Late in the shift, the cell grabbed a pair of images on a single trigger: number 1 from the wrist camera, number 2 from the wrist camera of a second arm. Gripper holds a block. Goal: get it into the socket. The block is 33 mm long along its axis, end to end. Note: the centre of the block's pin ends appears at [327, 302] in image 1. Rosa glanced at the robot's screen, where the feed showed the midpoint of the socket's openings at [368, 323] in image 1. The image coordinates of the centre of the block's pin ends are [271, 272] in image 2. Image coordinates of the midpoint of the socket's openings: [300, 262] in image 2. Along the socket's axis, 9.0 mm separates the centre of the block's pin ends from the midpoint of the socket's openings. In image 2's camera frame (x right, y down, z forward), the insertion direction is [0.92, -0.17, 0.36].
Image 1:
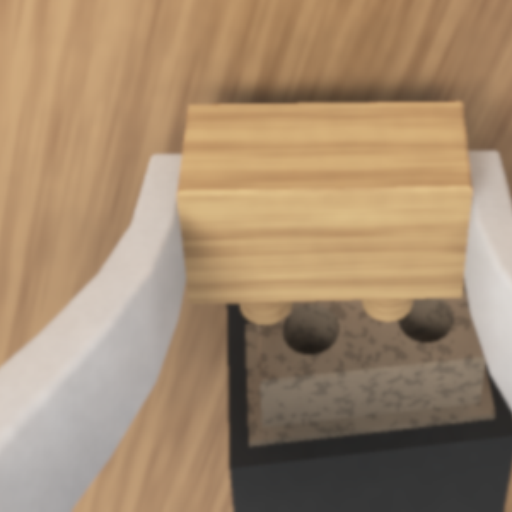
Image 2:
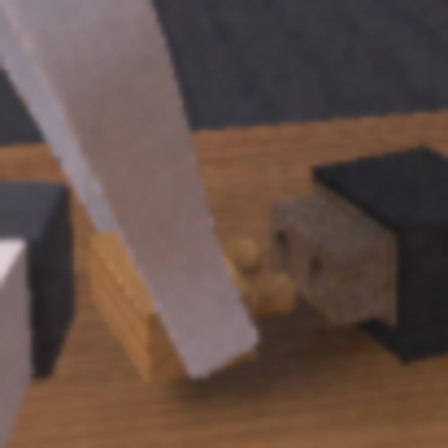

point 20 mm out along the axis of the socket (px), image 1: [371, 238]
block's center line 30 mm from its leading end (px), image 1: [326, 158]
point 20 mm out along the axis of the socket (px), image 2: [209, 281]
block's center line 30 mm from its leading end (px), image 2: [129, 303]
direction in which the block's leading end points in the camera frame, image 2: [0.92, -0.18, 0.36]
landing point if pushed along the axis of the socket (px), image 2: [312, 264]
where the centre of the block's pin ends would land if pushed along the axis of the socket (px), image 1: [327, 339]

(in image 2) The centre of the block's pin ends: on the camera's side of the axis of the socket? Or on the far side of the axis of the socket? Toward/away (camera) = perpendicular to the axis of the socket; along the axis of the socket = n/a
camera's side

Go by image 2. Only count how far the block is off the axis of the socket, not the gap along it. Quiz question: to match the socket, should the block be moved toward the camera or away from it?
Away from it

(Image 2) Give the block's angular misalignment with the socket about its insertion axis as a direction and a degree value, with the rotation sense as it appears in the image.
clockwise 5 deg

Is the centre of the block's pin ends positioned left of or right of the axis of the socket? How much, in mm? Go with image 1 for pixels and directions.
left, 6.0 mm
